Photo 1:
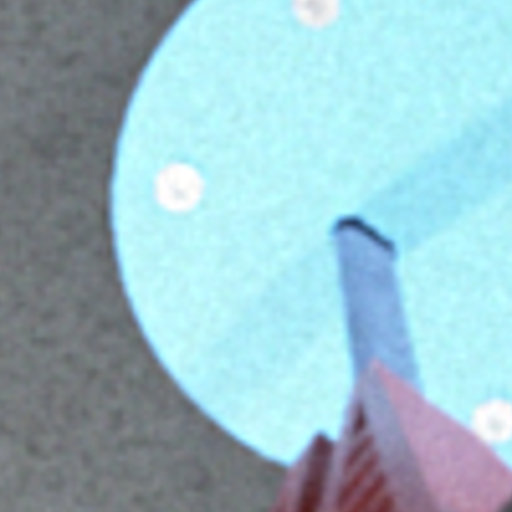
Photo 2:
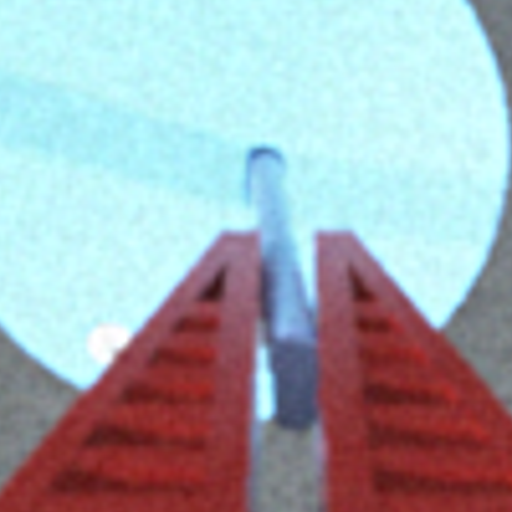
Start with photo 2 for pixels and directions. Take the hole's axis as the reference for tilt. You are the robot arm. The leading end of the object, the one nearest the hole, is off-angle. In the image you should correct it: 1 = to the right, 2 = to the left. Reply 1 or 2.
1
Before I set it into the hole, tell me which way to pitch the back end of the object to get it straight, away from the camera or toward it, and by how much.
Away from the camera by 8°
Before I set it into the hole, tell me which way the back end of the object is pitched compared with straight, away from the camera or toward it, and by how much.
Toward the camera by 8°
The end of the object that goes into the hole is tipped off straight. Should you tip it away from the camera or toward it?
toward
